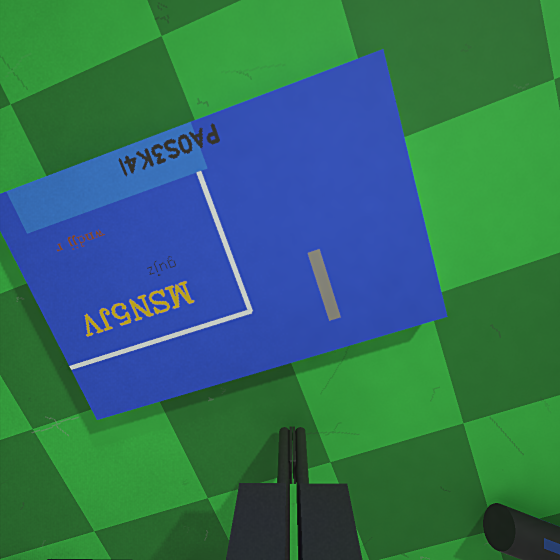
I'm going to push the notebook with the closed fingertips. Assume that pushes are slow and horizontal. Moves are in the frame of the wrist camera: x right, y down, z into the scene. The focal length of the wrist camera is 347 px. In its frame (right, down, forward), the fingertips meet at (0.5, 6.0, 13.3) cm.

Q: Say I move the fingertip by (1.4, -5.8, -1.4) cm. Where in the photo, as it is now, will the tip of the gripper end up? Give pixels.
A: (336, 285)

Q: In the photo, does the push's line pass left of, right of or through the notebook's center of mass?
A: Right of it

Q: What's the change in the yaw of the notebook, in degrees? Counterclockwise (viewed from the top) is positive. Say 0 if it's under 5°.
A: 19

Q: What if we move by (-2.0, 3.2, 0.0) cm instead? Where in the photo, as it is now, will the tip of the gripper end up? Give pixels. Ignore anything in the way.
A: (240, 521)

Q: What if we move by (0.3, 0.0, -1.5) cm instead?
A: (302, 457)
